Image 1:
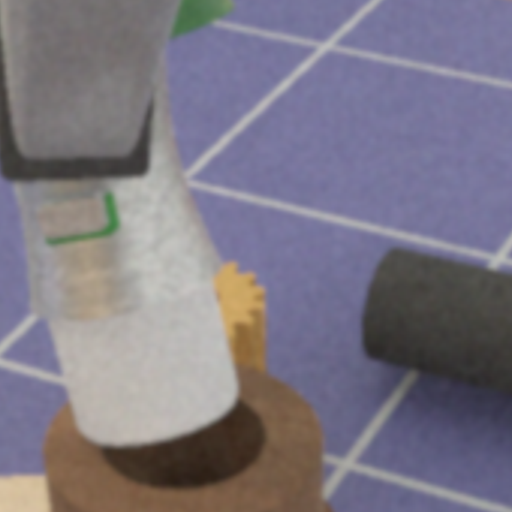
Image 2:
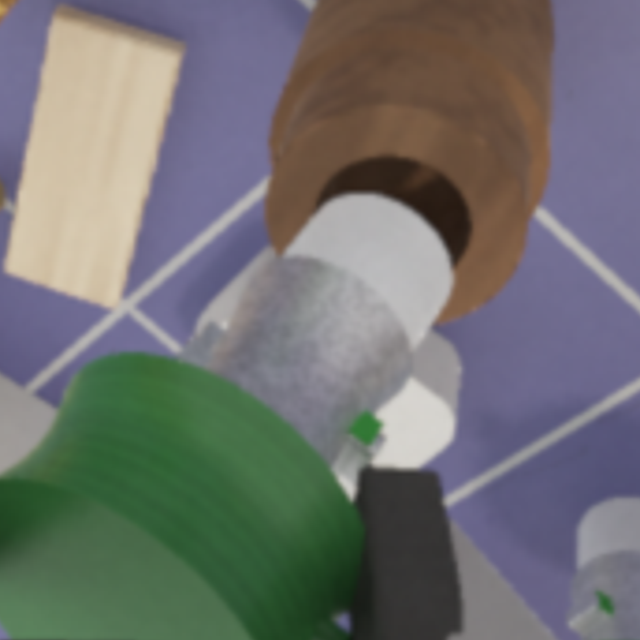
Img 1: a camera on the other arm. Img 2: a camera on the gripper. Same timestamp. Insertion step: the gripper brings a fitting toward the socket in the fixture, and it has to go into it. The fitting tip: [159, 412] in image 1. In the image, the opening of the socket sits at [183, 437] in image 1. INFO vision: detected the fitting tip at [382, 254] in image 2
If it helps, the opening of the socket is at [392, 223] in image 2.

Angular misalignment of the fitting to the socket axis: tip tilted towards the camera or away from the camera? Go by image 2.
towards

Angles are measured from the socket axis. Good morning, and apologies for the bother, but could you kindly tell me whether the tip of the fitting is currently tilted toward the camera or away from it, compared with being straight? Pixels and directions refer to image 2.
Toward

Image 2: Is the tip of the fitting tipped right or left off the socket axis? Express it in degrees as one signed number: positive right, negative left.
17

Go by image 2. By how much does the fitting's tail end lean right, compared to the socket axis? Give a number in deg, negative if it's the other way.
-17

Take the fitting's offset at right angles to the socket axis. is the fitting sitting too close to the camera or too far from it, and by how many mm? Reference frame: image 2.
too far from the camera, 2.1 mm

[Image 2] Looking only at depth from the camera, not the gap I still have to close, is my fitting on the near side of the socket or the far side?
It's on the far side.

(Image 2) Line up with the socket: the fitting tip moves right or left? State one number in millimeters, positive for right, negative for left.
0.3
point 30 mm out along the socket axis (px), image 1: [164, 162]
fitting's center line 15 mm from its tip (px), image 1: [121, 264]
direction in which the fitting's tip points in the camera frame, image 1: [0.19, 0.90, 0.40]
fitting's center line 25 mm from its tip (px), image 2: [266, 413]
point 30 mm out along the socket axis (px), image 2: [354, 409]
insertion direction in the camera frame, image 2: [0.27, -0.49, 0.83]
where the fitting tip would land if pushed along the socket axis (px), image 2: [385, 238]
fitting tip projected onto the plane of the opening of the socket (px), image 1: [161, 437]

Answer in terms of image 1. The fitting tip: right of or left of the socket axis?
left

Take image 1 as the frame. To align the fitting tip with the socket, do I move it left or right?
right
